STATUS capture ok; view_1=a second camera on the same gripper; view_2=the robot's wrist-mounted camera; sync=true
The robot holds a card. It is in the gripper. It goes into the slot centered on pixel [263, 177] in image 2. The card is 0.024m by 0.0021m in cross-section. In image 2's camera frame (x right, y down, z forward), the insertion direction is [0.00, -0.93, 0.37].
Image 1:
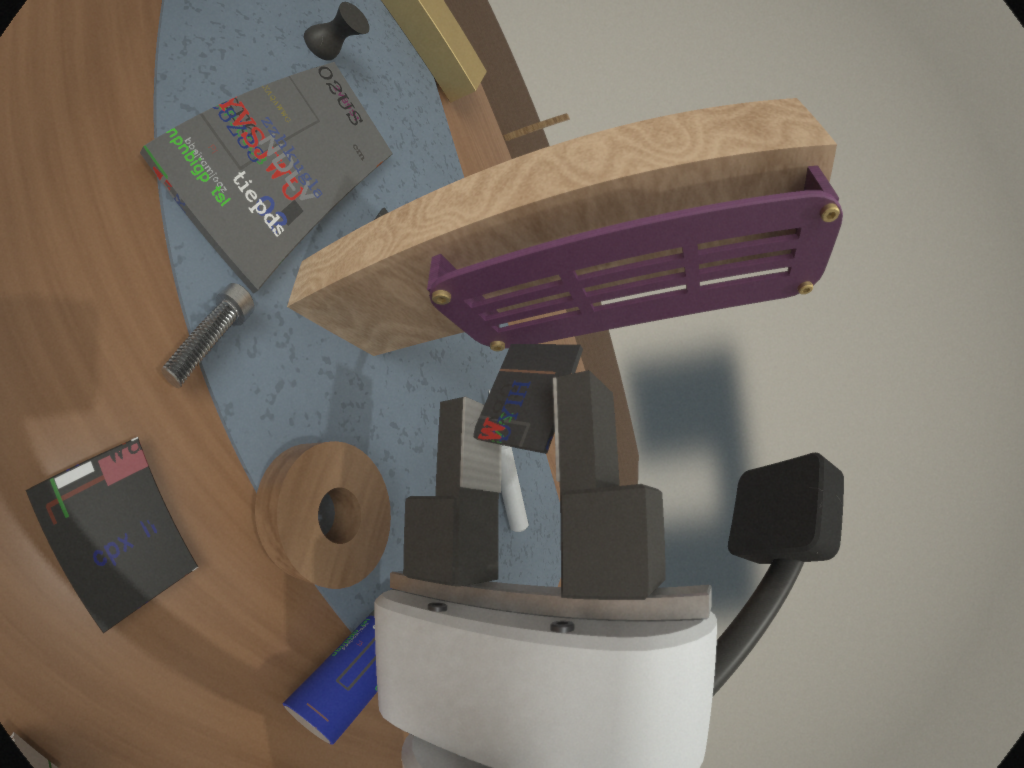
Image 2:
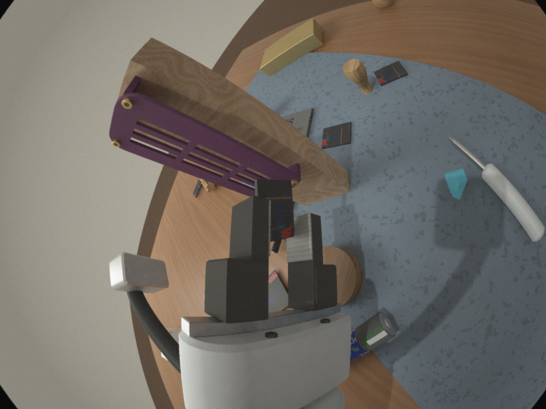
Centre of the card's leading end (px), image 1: [545, 345]
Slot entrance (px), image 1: [535, 320]
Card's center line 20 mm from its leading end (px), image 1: [522, 405]
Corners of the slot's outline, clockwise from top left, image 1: [491, 326], [577, 306], [582, 314], [498, 332]
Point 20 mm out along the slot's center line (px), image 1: [537, 386]
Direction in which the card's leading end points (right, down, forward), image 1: [0.35, -0.85, 0.39]
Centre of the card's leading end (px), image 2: [274, 179]
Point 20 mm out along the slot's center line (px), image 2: [263, 210]
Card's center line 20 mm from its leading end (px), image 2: [276, 217]
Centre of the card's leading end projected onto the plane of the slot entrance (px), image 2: [274, 172]
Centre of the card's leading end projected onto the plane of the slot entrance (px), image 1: [545, 332]

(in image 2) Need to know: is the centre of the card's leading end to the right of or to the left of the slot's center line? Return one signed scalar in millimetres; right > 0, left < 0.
6

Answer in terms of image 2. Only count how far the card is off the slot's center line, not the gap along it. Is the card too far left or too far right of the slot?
right

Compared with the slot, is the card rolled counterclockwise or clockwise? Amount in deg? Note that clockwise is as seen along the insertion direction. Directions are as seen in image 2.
6 degrees counterclockwise

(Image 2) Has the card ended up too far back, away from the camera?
No

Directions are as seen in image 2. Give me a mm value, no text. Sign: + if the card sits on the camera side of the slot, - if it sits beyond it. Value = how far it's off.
5

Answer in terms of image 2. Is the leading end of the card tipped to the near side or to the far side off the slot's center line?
Near side

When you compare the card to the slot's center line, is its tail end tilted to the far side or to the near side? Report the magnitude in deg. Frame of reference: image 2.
20 degrees to the far side

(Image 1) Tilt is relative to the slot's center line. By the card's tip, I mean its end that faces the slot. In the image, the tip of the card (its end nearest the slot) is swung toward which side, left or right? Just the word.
right

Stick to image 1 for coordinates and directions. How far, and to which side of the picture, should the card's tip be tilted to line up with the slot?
20° to the left
